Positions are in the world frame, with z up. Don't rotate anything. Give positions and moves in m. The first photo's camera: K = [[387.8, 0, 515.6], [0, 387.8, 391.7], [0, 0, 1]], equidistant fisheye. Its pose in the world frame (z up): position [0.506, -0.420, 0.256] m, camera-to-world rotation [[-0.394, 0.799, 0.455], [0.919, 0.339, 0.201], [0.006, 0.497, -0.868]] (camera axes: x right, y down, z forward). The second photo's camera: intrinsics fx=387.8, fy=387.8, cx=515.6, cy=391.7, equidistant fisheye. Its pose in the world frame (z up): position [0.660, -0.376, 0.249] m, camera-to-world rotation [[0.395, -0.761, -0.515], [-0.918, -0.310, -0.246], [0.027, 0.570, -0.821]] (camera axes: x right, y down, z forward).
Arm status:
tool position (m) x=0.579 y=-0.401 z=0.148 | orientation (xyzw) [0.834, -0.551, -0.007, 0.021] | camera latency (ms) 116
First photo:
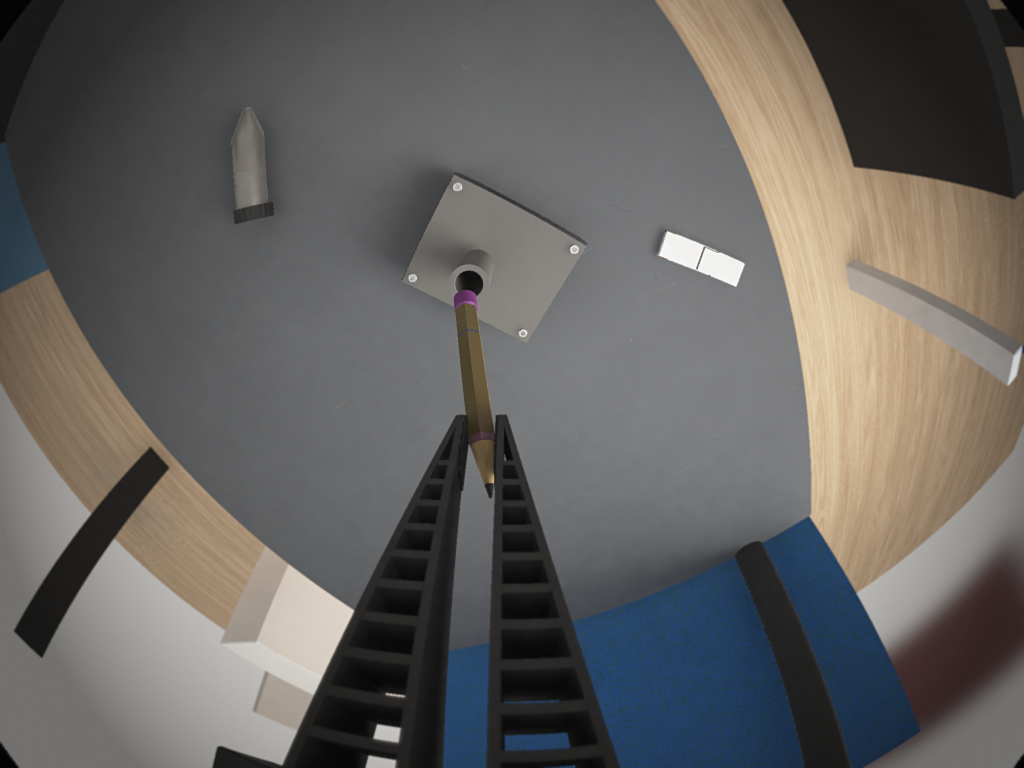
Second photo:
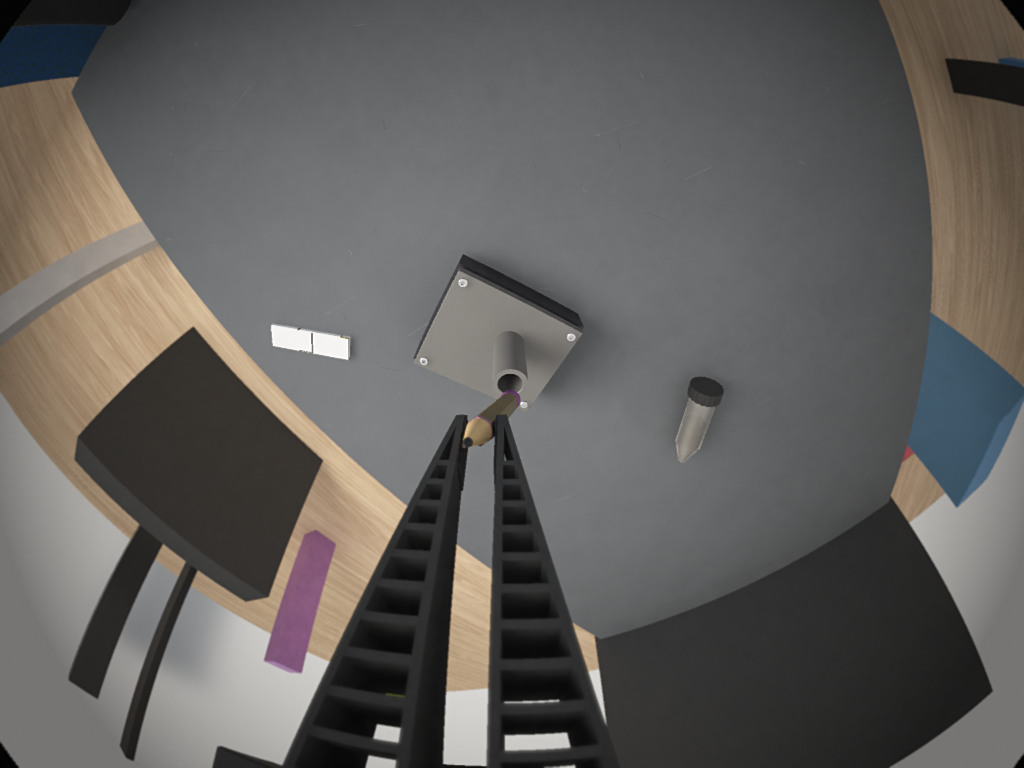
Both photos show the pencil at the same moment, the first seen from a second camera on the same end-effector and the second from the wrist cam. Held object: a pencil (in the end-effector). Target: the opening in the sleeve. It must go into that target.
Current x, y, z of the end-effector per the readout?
x=0.579 y=-0.401 z=0.148

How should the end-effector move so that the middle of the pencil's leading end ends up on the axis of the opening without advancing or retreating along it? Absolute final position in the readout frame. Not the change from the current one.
x=0.577 y=-0.402 z=0.148
